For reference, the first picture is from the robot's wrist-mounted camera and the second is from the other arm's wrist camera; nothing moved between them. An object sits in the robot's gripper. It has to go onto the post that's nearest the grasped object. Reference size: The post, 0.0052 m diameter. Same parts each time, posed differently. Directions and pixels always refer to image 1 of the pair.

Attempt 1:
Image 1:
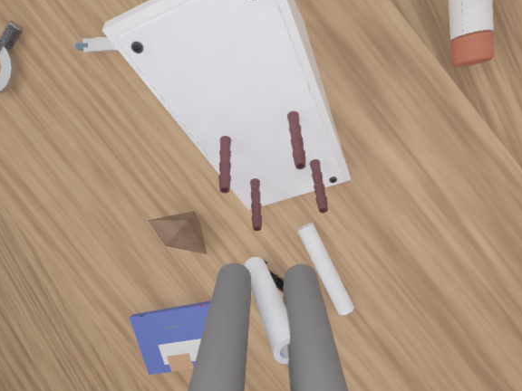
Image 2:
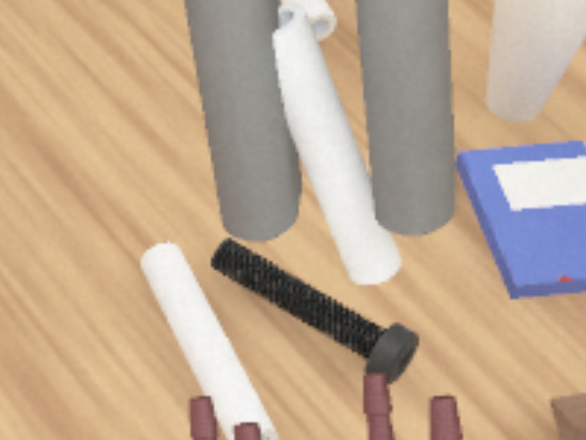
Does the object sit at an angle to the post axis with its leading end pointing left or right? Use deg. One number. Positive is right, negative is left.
-10
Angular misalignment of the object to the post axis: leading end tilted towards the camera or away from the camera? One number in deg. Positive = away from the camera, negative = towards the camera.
+34
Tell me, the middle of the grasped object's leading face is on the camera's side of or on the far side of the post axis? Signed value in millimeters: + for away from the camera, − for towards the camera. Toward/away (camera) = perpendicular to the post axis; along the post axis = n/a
+0.6

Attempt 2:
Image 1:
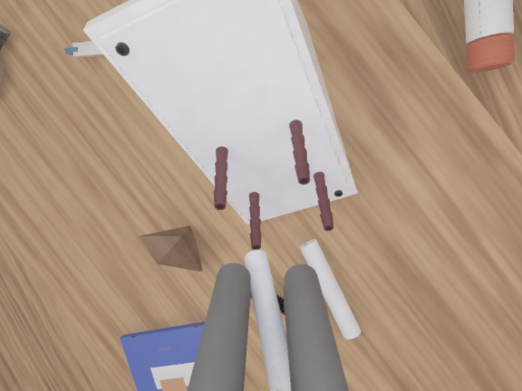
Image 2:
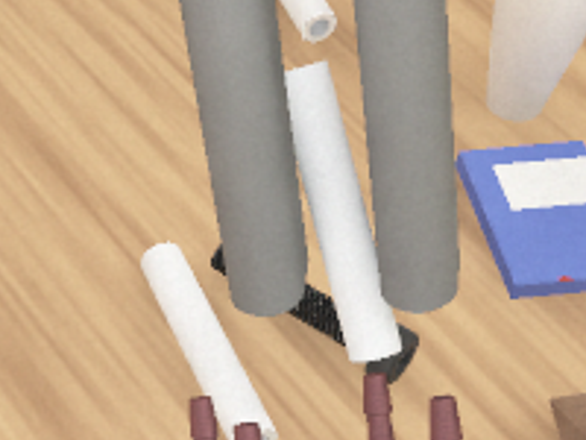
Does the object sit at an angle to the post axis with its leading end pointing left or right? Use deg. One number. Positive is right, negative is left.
-9
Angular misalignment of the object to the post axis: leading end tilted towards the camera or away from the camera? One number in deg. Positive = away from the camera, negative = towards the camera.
+4
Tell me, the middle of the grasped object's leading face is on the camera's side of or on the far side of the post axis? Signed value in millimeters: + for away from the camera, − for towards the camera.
+1.4
